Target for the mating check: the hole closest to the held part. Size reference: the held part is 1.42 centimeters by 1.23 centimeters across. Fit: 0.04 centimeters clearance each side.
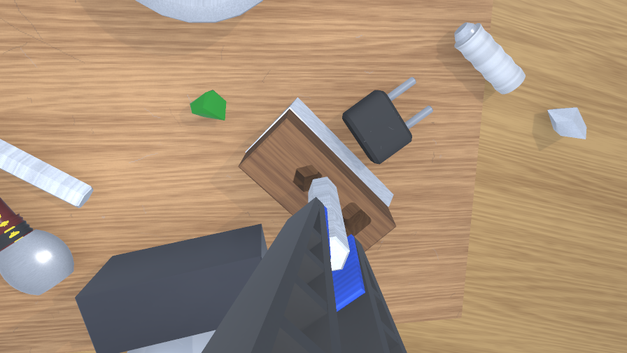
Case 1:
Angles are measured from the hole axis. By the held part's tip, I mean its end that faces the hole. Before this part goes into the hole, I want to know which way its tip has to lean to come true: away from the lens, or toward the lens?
Toward the lens
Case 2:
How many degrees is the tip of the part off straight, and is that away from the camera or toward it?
4°, away from the camera
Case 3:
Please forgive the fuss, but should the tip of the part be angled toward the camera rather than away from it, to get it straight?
Yes
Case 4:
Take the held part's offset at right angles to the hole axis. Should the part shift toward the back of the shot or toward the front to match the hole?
Toward the front
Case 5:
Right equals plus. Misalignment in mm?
7.4 mm
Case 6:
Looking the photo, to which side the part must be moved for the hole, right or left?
Left
